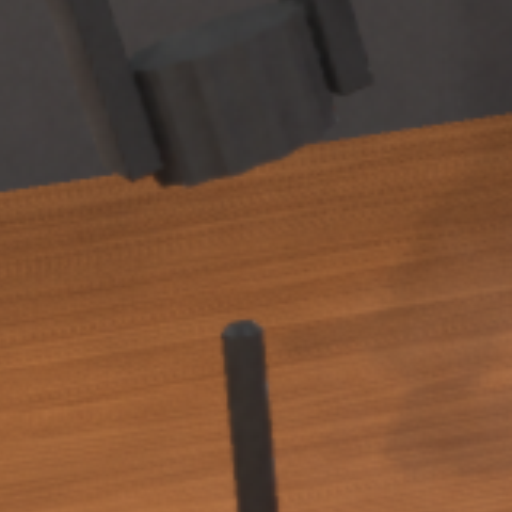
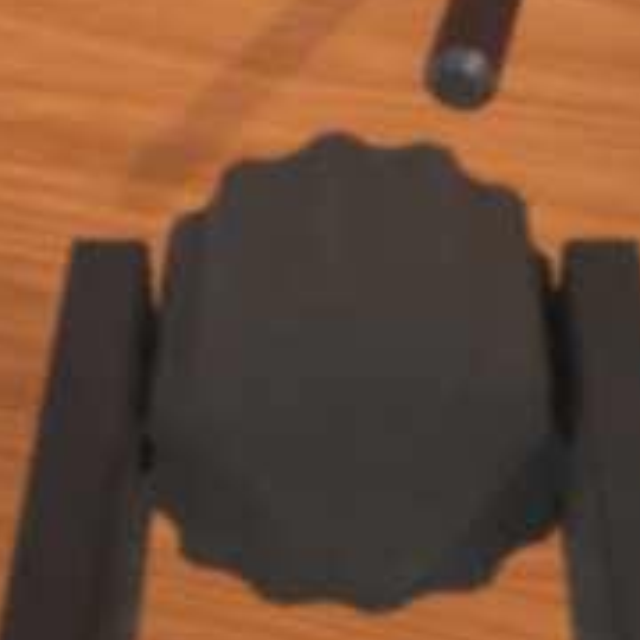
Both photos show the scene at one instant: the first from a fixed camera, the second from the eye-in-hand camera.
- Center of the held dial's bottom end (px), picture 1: (245, 150)
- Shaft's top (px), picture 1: (241, 323)
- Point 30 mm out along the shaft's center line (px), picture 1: (224, 123)
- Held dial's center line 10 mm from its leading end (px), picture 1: (224, 85)
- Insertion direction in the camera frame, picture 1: [0.13, 0.93, 0.34]
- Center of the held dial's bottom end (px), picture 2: (356, 285)
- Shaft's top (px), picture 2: (457, 88)
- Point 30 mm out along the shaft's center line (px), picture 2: (379, 339)
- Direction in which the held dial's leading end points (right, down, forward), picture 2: [0.00, -0.58, 0.82]
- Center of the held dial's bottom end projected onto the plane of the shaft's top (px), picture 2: (426, 78)
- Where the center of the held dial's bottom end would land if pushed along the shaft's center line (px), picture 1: (259, 321)
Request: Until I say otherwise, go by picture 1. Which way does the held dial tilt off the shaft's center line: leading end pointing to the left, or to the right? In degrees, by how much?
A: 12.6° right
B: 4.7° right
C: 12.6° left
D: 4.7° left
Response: A
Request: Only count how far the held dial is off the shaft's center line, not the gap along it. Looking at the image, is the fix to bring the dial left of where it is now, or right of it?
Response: The fix is to bring it left.
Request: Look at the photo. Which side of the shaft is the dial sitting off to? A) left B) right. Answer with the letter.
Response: B
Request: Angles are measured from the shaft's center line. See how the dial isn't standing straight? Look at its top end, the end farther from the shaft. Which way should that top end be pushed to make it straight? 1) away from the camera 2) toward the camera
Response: 1
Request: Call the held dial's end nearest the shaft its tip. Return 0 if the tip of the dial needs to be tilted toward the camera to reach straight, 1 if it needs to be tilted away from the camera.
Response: 0
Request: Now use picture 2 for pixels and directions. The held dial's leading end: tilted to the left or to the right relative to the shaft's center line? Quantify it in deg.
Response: 12.8° left
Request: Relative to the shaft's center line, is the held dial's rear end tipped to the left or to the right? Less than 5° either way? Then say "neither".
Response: Right
